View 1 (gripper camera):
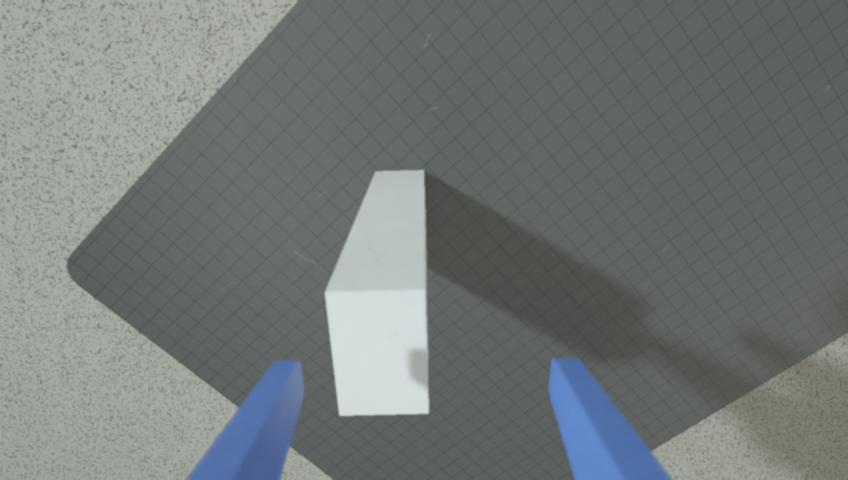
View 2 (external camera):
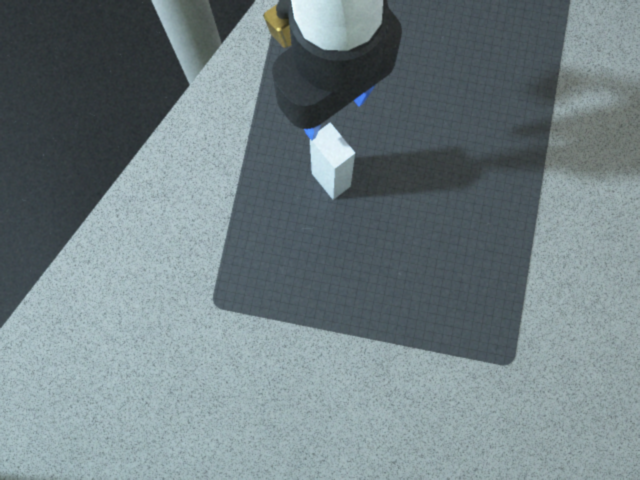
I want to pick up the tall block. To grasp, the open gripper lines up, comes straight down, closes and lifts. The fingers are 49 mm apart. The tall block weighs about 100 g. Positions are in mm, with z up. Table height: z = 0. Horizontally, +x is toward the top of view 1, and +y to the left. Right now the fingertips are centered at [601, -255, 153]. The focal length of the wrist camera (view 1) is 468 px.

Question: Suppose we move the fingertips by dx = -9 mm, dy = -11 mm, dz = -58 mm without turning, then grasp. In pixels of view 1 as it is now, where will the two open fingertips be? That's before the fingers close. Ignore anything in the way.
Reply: [381, 284] and [534, 283]

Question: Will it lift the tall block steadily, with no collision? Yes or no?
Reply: No

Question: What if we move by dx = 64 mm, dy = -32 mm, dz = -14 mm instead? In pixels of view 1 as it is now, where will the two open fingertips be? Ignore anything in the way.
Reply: [470, 26] and [749, 23]

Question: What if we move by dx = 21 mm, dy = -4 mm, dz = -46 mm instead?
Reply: [351, 205] and [531, 203]

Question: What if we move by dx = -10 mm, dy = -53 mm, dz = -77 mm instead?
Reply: [503, 261] and [640, 260]

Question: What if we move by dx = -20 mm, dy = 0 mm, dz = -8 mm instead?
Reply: [319, 424] and [532, 423]

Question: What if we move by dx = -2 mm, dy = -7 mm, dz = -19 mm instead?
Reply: [350, 329] and [557, 328]

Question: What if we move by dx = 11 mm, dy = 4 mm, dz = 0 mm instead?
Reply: [277, 328] and [536, 325]

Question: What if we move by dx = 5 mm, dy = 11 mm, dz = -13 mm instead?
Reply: [264, 320] and [488, 318]

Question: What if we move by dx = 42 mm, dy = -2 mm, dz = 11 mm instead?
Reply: [272, 184] and [614, 180]
